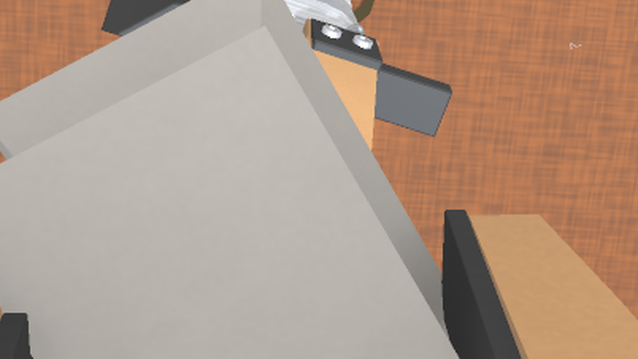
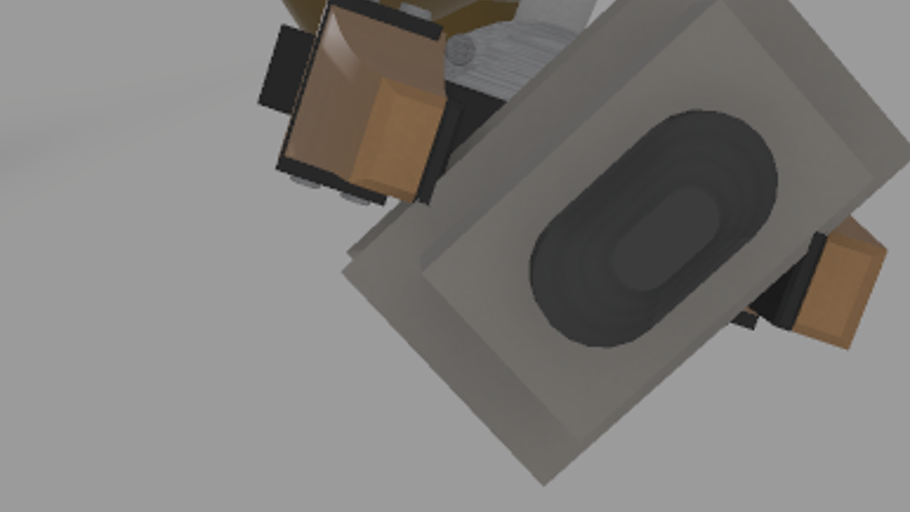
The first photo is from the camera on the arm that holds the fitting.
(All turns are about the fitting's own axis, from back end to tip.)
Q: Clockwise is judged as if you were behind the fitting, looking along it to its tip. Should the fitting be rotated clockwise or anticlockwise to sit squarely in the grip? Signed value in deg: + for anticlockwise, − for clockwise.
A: -29
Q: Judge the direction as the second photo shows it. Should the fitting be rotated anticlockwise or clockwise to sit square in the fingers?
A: anticlockwise
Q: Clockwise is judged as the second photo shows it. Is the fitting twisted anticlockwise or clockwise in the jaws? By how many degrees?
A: clockwise, 29°
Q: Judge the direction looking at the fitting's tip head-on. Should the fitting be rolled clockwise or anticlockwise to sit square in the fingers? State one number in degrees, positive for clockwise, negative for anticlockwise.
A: -29
